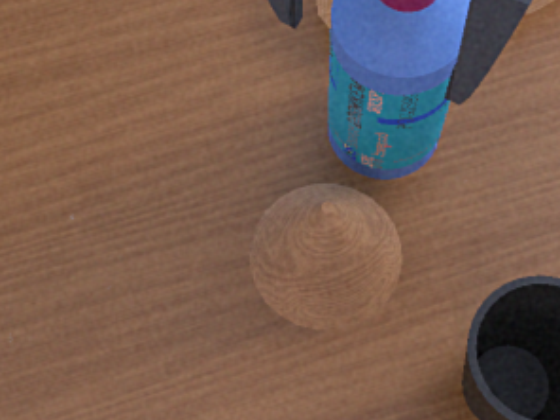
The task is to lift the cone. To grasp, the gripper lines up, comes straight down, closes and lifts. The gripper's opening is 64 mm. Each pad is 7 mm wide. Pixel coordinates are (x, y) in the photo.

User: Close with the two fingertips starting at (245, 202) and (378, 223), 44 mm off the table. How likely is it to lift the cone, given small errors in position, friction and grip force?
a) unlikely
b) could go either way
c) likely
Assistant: b
